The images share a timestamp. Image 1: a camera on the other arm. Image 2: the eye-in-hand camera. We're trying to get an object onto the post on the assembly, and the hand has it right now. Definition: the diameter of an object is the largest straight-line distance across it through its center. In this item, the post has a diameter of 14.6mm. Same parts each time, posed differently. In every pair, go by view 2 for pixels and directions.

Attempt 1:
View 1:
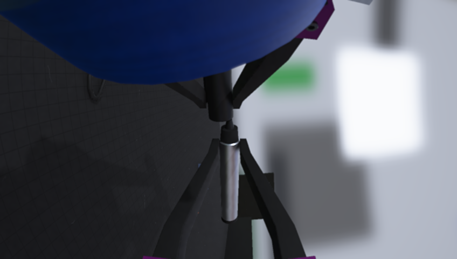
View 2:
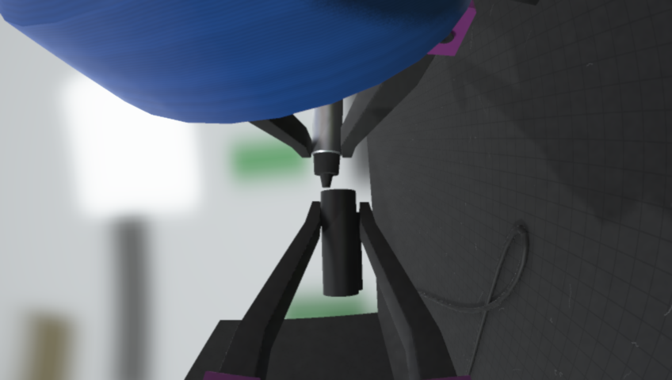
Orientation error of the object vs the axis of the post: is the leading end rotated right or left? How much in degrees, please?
2° left
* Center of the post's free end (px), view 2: x=326, y=187
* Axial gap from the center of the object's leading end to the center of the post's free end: 1.9 mm

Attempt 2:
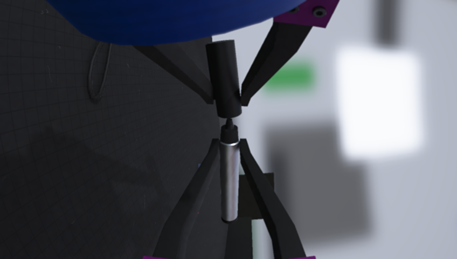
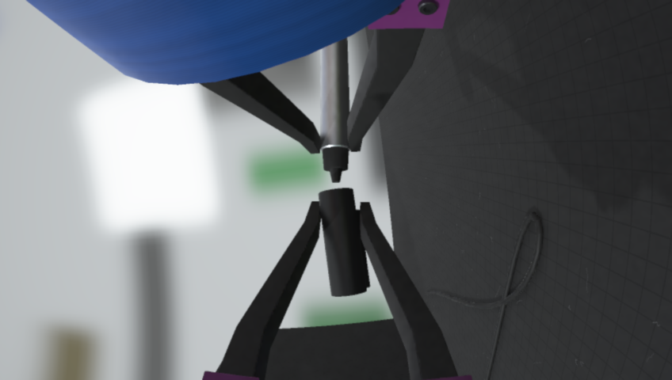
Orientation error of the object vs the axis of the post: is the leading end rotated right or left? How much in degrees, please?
7° left
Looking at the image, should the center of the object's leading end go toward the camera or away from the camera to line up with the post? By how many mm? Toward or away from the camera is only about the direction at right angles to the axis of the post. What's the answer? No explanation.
0.1 mm away
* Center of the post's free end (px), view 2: x=336, y=182
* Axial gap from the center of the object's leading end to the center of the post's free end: 4.9 mm

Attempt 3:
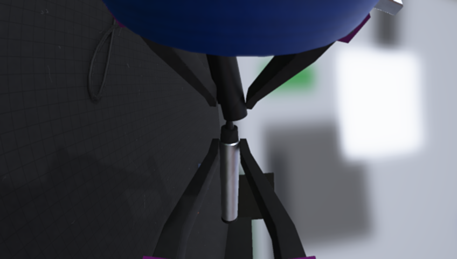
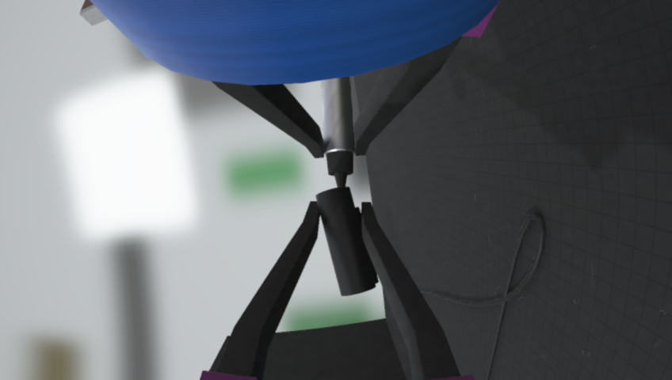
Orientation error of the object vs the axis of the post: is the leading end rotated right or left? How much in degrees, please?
12° left
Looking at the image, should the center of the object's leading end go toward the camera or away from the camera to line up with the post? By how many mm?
2.0 mm toward
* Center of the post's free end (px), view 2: x=341, y=186
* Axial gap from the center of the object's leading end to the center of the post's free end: 2.0 mm
